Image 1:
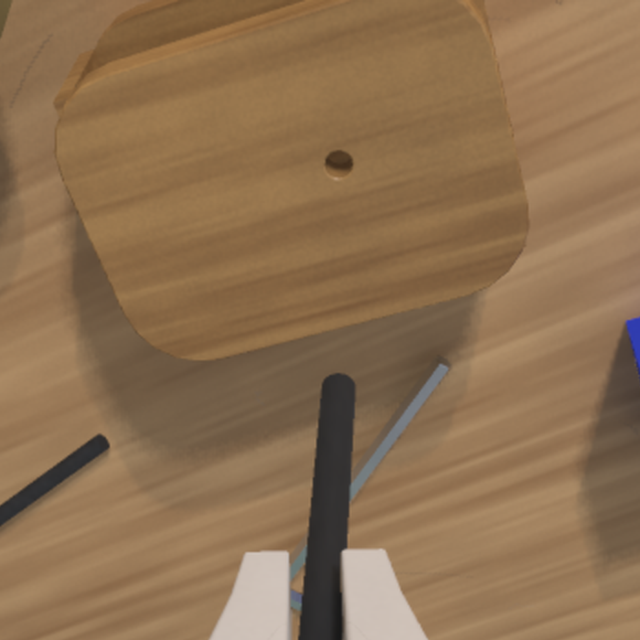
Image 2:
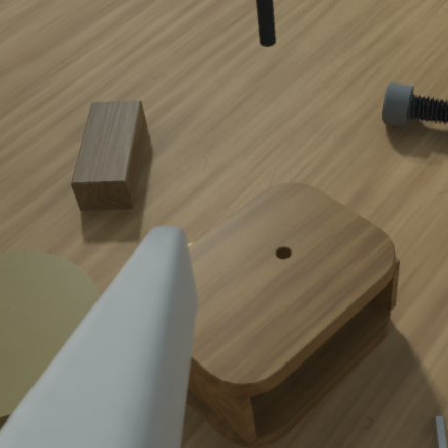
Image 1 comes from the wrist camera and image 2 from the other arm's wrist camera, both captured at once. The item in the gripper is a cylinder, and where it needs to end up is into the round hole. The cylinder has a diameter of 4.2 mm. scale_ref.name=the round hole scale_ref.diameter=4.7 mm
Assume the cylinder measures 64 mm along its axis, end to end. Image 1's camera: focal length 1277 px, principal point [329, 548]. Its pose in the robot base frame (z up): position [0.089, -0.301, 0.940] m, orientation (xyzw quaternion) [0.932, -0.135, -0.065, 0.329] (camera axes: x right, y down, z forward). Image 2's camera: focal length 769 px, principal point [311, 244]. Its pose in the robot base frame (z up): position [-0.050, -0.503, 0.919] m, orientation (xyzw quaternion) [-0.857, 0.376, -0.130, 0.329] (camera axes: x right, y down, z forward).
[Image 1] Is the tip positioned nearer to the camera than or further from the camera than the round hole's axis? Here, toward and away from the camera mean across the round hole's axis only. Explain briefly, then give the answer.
Image 1: tip at [338, 387], round hole at [338, 165]
Image 2: tip at [268, 41], round hole at [283, 252]
Let g be the gap along the axis, d the offset away from image 1's camera, and s the offset to the right in image 1
s ≈ 1.9 mm
In image 1 it looks 25.8 mm out along the axis: 0.38 g + 0.92 d - 0.01 s = 25.8
In image 2 it looks 53.3 mm out along the axis: 0.65 g - 0.7 d + 0.28 s = 53.3
Solving: g = 77.1 mm, d = -3.8 mm
Answer: nearer
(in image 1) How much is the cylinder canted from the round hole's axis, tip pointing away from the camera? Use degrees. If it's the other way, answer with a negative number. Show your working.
Tip at [338, 387]
30 mm back along its center line: [326, 548]
If it were straight, that would be at [330, 542]
The difference has a component of 5.9 px further from the camera
At about 7.51 px/mm, that's 5.9 / 7.51 = 0.8 mm
Its tail end leans asin(0.8 / 30) = 2° that way, so its tip points nearer to the camera
Answer: -2
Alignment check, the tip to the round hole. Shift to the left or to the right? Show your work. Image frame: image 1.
Tip at [338, 387], round hole at [338, 165]
Gap along the axis ≈ 76.6 mm
Pushed straight in, it lands at [350, 144]
Its miss has a component of 11.0 px to the right
Scale that way ≈ 5.92 px/mm
Offset = 11.0 / 5.92 = 1.9 mm
Answer: left
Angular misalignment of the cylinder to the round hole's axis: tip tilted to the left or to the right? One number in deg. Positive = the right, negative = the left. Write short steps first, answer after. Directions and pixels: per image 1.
Tip at [338, 387]
30 mm back along its center line: [326, 548]
If it were straight, that would be at [330, 542]
The difference has a component of 3.8 px to the left
At about 9.67 px/mm, that's 3.8 / 9.67 = 0.4 mm
Its tail end leans asin(0.4 / 30) = 1° that way, so its tip points to the right
Answer: +1
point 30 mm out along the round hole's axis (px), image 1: [333, 244]
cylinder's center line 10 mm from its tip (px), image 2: [265, 6]
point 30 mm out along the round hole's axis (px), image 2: [278, 186]
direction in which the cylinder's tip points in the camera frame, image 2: [0.02, 0.64, 0.77]
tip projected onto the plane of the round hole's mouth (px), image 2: [283, 243]
